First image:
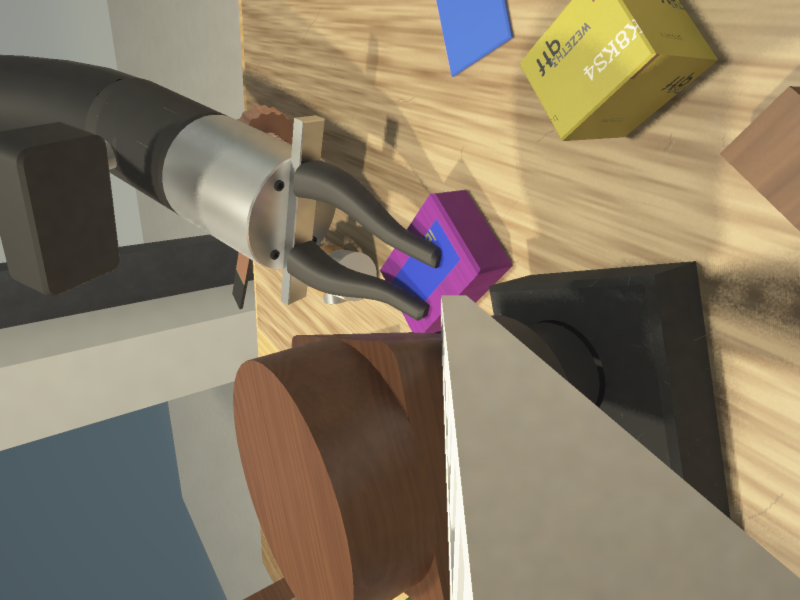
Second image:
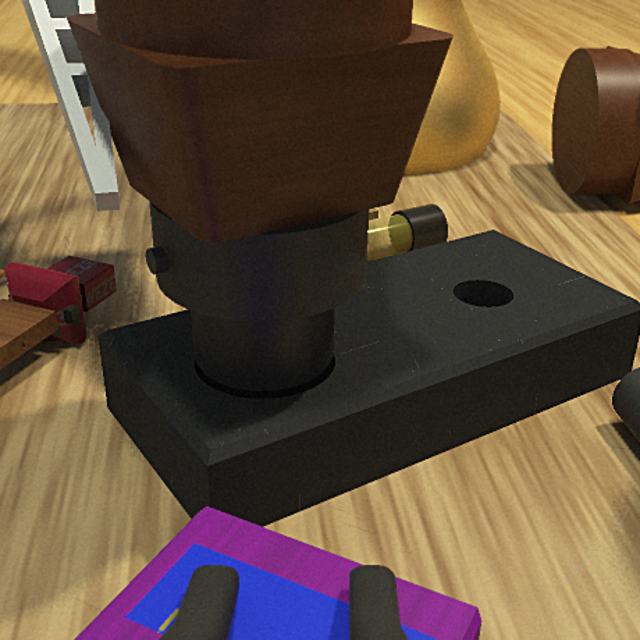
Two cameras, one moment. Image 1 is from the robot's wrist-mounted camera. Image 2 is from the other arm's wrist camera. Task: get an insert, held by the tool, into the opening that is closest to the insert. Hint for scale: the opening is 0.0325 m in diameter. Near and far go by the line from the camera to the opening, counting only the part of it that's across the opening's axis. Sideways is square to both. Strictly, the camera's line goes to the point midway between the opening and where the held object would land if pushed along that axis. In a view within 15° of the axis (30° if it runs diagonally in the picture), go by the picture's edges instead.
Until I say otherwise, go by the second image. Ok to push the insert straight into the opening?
Yes. It's lined up and straight, so guide it straight in.
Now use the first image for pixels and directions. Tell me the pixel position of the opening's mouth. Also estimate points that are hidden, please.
(558, 370)
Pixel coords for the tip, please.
(556, 371)
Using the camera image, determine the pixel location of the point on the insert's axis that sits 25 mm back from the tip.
(498, 396)
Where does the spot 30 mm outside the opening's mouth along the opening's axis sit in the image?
(489, 401)
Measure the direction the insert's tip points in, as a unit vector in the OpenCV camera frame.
[0.81, -0.21, 0.55]
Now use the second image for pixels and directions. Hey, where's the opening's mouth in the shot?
(265, 359)
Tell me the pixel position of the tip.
(264, 355)
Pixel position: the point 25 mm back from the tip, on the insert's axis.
(262, 255)
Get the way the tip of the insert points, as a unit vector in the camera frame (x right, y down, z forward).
[-0.03, 0.86, 0.51]
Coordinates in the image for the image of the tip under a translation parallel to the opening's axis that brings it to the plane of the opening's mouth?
(264, 359)
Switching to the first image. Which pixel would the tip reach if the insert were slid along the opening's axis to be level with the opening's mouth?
(558, 370)
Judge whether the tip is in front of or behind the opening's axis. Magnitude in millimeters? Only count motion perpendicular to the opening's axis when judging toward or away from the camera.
0 mm
